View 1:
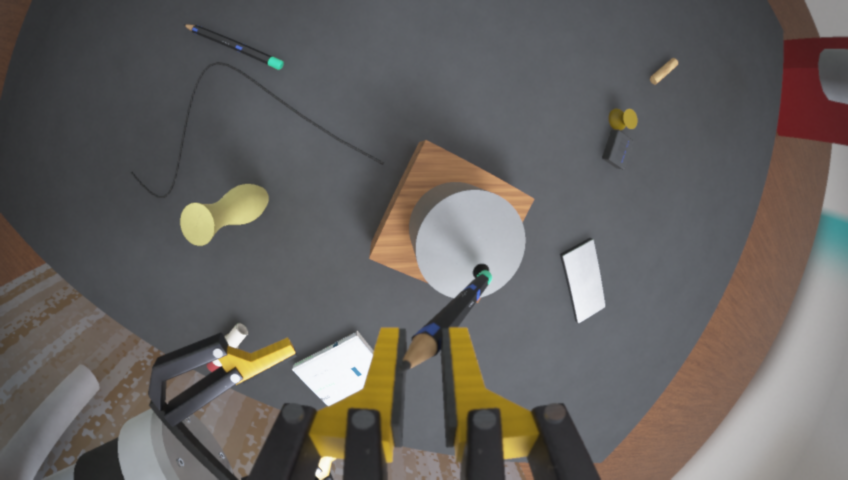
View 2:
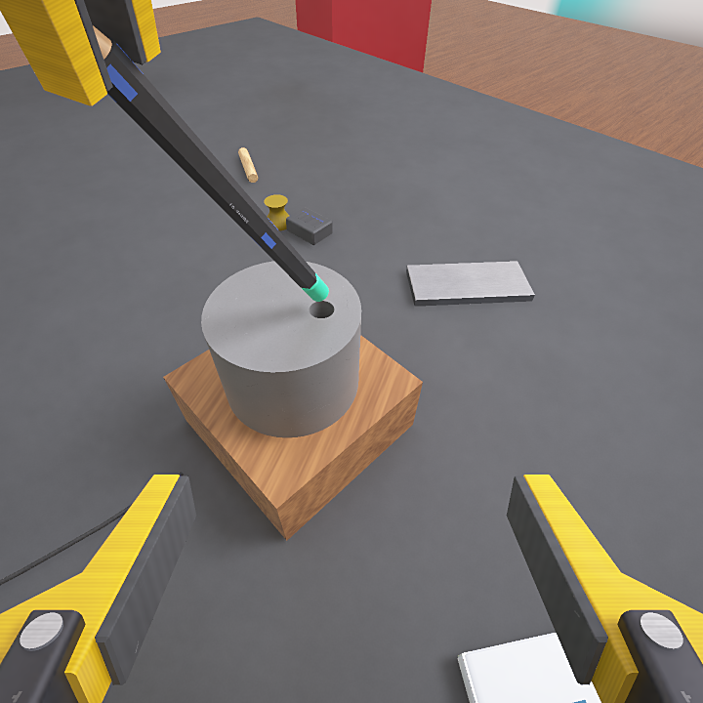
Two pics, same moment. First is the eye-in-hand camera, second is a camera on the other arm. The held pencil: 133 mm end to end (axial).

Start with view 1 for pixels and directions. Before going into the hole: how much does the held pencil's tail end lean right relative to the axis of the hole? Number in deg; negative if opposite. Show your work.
Leading end at (485, 277)
50 mm back along its center line: (470, 294)
If it were straight, that would be at (516, 315)
The difference has a component of 43.6 px left
At about 1.97 px/mm, that's 43.6 / 1.97 = 22.1 mm
Its tail end leans asin(22.1 / 50) = 26° that way, so its leading end points right
So: -26

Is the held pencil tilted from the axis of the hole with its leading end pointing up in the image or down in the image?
Down

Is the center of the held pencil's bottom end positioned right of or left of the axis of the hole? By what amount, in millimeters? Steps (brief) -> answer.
Leading end at (485, 277), hole at (481, 271)
Gap along the axis ≈ 9.7 mm
Pushed straight in, it lands at (481, 271)
Its miss has a component of 0.0 px right
Scale that way ≈ 1.46 px/mm
Offset = 0.0 / 1.46 = 0.0 mm
So: 0.0 mm
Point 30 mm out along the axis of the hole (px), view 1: (496, 290)
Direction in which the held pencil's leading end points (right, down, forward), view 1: [0.33, -0.06, 0.94]
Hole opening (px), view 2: (321, 309)
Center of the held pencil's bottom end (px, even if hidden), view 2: (320, 293)
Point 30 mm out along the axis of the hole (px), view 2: (318, 256)
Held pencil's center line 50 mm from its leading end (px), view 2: (263, 231)
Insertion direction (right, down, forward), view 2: [-0.01, 0.65, 0.76]
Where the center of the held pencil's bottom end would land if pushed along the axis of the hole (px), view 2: (321, 309)
